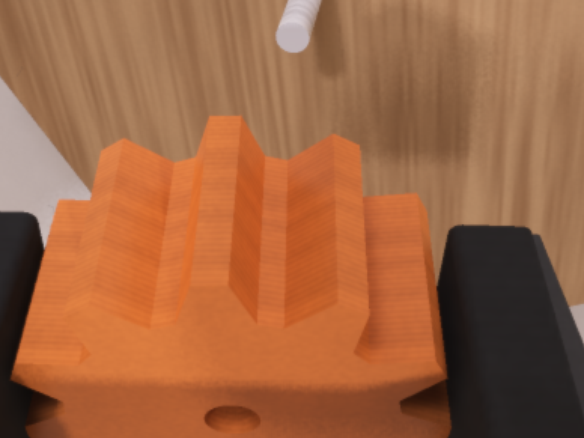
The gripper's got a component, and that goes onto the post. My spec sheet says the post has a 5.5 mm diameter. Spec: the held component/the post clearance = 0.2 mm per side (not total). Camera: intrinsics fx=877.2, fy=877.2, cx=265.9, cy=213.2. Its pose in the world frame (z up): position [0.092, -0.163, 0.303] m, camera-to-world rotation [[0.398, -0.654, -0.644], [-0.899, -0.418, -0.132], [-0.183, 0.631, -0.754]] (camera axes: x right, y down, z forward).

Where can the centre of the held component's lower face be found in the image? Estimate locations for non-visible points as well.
[242, 258]
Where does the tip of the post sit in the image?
[292, 37]
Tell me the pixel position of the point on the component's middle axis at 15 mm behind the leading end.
[236, 363]
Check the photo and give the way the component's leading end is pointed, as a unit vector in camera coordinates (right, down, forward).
[0.03, -0.74, 0.67]
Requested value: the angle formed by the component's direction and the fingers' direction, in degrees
5.7
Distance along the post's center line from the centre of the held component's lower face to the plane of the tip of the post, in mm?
48.9 mm
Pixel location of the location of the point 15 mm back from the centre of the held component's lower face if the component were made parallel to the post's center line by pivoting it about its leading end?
[215, 350]
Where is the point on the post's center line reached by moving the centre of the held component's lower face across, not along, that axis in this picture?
[226, 233]
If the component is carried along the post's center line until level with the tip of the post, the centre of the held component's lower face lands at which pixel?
[303, 58]
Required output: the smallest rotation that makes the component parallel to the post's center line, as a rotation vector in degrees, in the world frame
[-11, 4, 0]
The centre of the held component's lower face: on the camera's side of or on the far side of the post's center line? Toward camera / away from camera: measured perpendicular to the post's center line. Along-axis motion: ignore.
Far side
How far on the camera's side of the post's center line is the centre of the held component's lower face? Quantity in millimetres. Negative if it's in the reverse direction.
-3.1
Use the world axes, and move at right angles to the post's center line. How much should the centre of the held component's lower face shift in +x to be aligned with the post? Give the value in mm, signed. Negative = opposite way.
2.6
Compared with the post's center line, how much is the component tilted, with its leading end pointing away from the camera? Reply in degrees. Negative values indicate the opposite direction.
-5.4
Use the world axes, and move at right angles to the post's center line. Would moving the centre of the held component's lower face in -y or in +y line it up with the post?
+y
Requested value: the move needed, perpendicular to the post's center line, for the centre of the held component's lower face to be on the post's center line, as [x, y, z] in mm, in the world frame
[2.6, 3.2, 0.0]
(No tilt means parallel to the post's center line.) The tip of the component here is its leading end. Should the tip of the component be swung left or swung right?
It should be swung right.
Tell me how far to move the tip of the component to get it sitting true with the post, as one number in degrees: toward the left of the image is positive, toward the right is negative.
-10.2°
